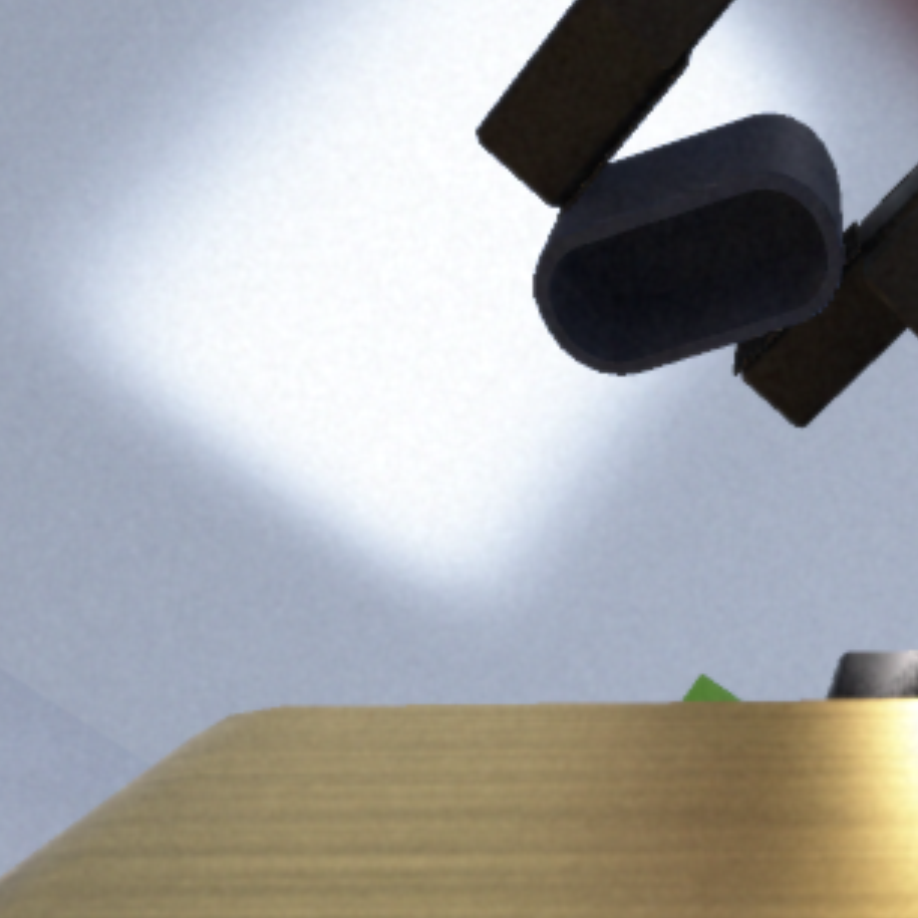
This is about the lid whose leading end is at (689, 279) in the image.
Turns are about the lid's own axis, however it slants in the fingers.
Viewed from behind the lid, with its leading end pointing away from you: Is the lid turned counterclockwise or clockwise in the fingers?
Counterclockwise
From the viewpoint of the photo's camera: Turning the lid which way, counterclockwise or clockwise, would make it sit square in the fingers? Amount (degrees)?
26.6° counterclockwise
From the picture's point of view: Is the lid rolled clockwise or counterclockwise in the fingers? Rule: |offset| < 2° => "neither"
Clockwise
